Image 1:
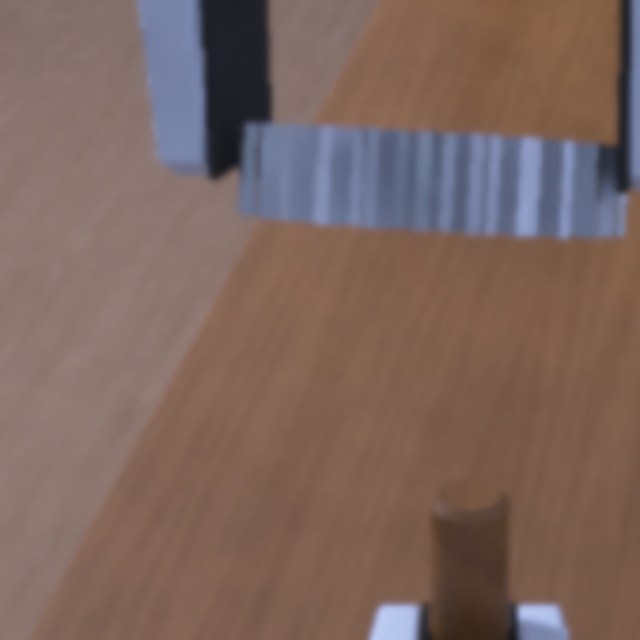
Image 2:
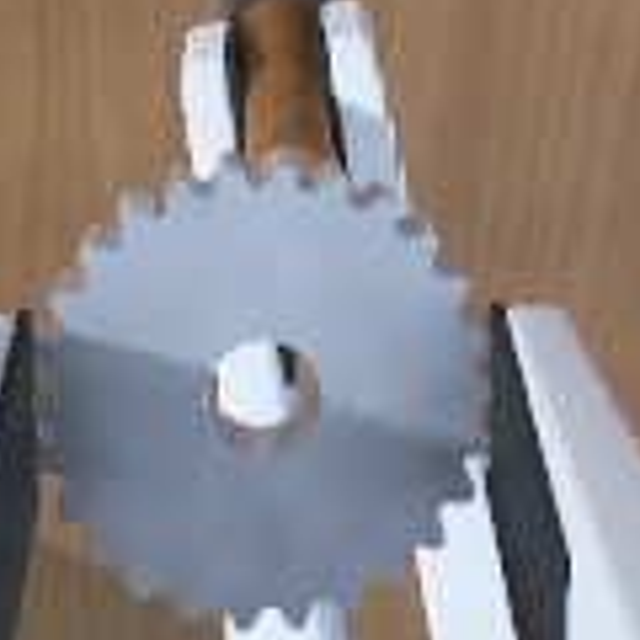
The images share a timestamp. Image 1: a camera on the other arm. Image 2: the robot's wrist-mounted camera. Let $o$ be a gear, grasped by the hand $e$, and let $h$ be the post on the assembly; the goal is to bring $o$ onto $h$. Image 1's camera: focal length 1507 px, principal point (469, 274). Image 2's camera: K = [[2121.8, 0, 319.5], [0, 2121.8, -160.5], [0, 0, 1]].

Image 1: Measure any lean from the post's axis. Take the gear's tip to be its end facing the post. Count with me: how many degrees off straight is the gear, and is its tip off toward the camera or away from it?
18 degrees, toward the camera.
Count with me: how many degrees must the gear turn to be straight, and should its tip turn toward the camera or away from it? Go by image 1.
18 degrees, away from the camera.
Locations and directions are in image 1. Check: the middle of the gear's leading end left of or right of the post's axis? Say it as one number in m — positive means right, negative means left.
-0.003
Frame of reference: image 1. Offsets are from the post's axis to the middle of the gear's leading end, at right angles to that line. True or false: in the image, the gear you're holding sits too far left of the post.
True
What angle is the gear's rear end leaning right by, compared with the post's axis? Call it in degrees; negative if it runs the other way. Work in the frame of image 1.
4
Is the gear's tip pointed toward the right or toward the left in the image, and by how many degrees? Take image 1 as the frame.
Toward the left, 4°
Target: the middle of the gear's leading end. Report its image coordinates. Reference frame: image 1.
(431, 223)
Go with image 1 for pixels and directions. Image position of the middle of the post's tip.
(469, 494)
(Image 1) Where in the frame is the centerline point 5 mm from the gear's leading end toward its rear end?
(434, 165)
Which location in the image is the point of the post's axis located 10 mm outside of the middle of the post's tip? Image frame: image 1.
(469, 397)
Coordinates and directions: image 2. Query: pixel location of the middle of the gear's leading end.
(261, 370)
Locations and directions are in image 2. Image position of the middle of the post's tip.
(291, 189)
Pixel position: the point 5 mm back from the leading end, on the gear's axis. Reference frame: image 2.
(262, 389)
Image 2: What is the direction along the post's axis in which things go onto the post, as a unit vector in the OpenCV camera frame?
[-0.05, -0.33, 0.94]
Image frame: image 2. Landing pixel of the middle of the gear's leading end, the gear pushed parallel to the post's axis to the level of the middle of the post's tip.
(253, 197)
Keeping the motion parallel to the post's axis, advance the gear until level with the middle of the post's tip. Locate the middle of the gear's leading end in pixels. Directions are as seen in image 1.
(433, 495)
